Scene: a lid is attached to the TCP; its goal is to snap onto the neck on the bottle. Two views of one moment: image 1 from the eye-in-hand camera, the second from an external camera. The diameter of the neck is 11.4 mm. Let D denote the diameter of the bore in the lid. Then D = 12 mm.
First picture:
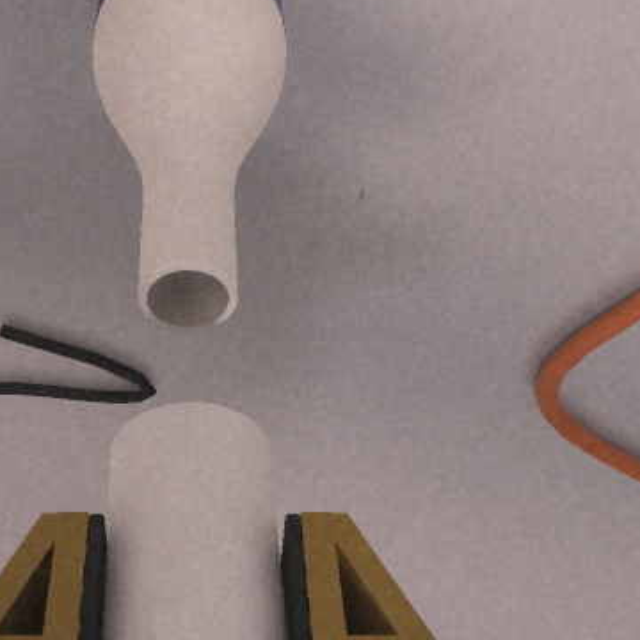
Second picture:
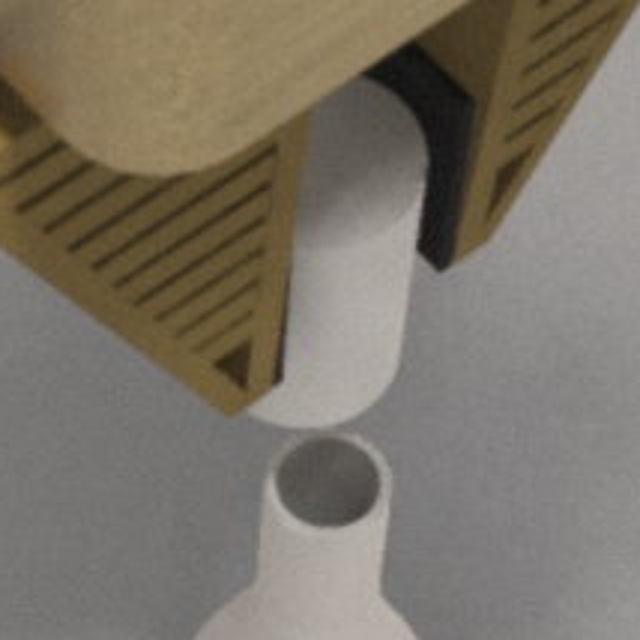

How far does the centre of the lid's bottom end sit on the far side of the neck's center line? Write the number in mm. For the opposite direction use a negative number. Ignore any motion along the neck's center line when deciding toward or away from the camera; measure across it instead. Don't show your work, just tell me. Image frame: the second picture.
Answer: 3
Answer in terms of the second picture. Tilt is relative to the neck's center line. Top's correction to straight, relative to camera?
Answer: 2° away from the camera.
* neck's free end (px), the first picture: (187, 299)
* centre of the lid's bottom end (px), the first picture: (190, 451)
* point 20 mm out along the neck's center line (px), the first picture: (186, 448)
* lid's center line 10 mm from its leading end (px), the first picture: (192, 537)
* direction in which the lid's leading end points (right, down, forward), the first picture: [-0.03, -0.63, 0.77]
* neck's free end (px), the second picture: (328, 482)
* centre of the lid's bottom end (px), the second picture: (303, 345)
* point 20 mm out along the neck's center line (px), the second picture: (340, 359)
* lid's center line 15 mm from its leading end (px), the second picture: (312, 249)
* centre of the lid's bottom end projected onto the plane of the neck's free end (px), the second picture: (294, 452)
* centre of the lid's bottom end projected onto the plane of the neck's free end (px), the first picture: (190, 325)
